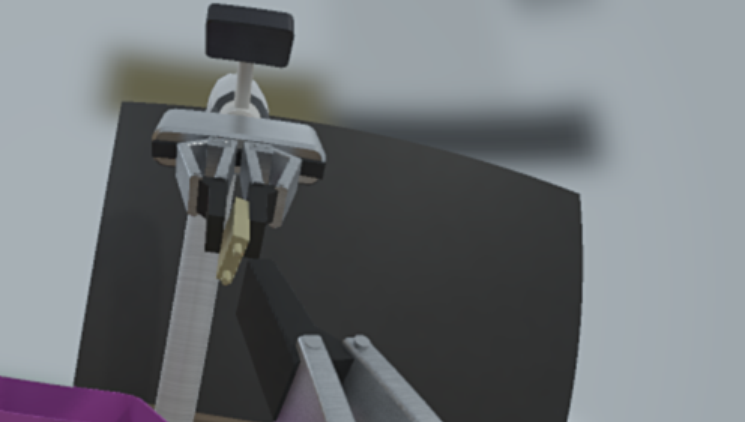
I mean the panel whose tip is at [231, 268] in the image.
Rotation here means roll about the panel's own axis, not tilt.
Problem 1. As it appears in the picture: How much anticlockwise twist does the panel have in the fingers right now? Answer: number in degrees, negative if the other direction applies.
-12.1
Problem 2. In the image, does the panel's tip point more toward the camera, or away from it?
toward
